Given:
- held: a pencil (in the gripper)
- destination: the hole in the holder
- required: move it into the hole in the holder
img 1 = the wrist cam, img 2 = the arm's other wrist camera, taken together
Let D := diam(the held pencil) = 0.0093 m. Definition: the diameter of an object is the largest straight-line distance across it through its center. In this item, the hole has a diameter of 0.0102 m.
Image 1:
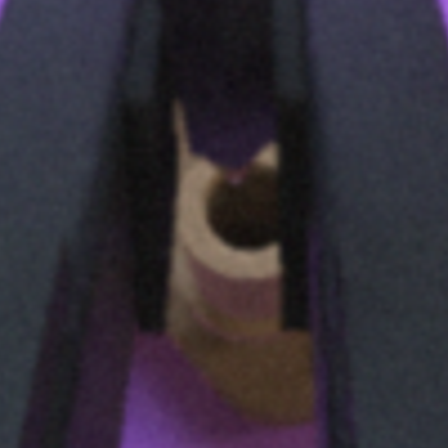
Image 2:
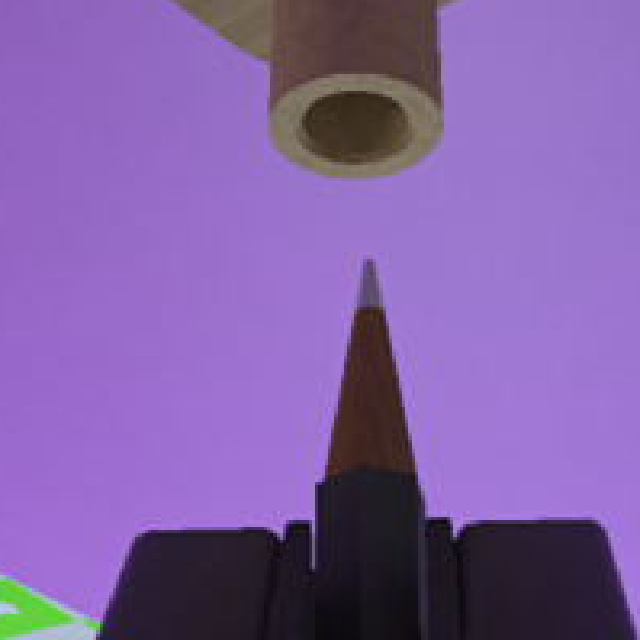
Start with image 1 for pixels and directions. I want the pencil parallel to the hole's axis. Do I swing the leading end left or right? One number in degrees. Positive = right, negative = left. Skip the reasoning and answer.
0
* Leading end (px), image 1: (235,179)
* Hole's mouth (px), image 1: (249,208)
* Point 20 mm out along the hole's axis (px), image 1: (245,165)
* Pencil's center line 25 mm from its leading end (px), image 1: (227,112)
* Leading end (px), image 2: (369,261)
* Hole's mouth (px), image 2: (355,128)
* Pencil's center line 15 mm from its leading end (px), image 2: (370,420)
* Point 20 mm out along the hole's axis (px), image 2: (355,318)
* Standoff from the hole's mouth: 14.5 mm
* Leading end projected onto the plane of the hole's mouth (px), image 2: (368,127)
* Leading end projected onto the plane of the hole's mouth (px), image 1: (239,210)
